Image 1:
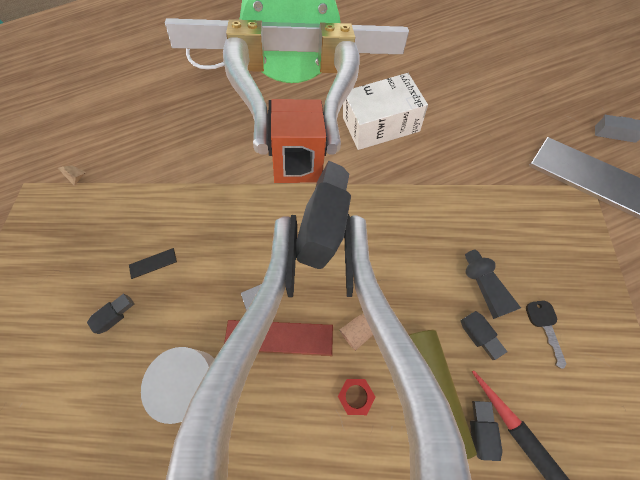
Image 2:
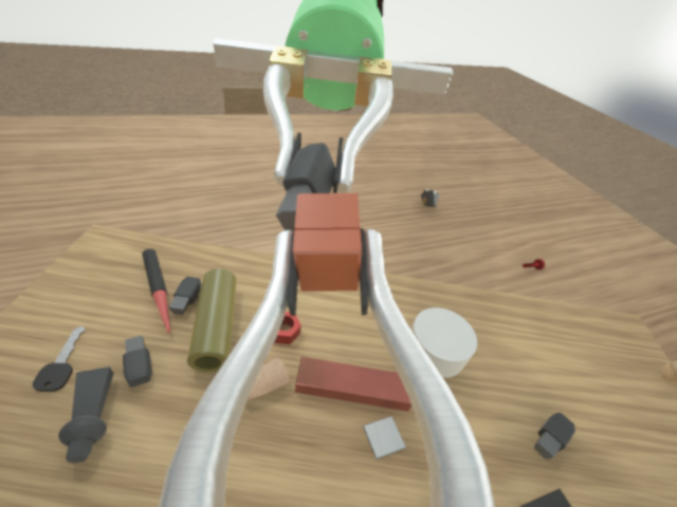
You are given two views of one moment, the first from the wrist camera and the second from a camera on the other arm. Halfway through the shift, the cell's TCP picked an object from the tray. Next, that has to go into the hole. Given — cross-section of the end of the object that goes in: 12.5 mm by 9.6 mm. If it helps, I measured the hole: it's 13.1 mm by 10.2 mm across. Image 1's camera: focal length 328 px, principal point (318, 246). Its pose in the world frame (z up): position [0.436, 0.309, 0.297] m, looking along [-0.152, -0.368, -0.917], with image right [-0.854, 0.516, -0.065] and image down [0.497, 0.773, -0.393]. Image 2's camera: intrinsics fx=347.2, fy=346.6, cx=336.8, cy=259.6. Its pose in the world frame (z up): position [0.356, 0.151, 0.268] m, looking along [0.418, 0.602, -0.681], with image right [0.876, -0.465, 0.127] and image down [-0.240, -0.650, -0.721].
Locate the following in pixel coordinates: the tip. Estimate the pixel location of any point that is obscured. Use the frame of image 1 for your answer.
(333, 175)

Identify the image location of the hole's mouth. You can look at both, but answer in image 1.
(298, 161)

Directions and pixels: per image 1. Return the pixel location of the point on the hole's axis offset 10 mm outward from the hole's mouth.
(299, 180)

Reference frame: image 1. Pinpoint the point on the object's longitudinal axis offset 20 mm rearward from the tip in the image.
(324, 213)

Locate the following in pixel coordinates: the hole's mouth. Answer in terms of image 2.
(328, 216)

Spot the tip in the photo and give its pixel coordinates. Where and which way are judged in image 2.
(291, 223)

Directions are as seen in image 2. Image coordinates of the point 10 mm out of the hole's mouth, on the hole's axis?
(329, 195)

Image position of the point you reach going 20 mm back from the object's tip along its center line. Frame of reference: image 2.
(307, 186)

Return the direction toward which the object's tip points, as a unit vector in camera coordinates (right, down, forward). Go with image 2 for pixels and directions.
[-0.25, 0.79, -0.56]

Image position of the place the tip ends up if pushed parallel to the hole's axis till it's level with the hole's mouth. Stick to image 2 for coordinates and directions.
(291, 227)

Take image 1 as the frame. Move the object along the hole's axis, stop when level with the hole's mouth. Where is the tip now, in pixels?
(333, 172)

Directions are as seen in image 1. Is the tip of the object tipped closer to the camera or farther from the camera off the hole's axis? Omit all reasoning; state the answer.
farther

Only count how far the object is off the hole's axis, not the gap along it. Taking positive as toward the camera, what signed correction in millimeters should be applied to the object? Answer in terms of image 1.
+7 mm

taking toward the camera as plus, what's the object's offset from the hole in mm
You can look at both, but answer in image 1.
-7 mm

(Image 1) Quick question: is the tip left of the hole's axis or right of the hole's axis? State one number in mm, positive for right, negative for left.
13

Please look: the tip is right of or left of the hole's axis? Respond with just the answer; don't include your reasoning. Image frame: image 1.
right

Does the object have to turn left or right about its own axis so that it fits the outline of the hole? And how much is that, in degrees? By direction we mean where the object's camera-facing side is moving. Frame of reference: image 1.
17.5° left

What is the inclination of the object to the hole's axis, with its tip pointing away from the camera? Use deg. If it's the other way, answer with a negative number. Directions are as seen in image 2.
1.5
